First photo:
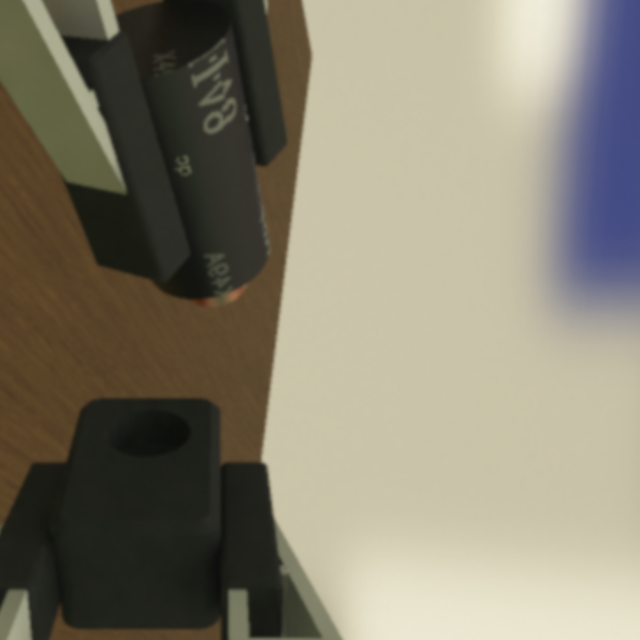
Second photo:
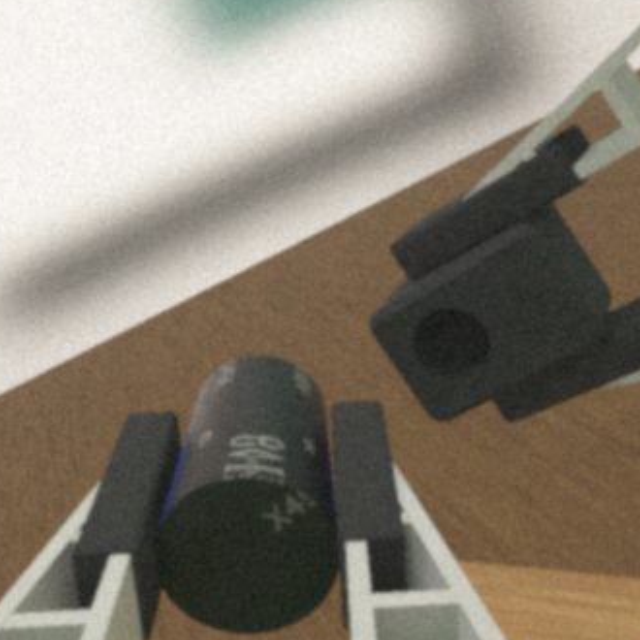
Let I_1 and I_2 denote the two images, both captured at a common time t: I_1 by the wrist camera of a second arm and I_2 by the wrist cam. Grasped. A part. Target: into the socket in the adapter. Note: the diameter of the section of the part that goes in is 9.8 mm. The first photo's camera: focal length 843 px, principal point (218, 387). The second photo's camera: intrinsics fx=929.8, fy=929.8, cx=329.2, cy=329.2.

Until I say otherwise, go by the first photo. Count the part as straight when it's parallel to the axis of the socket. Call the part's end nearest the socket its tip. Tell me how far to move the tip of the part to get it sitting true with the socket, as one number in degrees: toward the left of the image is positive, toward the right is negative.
12.4°

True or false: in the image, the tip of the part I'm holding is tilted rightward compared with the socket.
True

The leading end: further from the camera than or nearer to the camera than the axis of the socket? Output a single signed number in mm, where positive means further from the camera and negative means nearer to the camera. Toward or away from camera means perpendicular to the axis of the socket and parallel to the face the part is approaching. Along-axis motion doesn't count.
23.9

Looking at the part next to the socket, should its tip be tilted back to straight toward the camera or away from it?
Its tip should be tilted back toward the camera.

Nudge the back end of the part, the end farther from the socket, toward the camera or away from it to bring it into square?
Away from it
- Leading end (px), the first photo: (216, 285)
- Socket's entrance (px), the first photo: (148, 432)
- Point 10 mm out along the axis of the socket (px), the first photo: (145, 365)
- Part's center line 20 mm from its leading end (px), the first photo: (185, 173)
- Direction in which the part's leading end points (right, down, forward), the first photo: [0.20, 0.66, 0.72]
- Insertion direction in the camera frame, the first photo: [0.00, 0.86, 0.51]
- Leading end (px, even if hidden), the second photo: (263, 398)
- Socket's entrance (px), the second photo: (451, 345)
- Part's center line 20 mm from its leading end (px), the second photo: (256, 468)
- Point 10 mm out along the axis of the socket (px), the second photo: (435, 372)
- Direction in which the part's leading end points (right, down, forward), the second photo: [-0.02, -0.36, 0.93]
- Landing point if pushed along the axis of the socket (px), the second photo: (289, 370)
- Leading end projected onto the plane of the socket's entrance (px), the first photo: (216, 346)
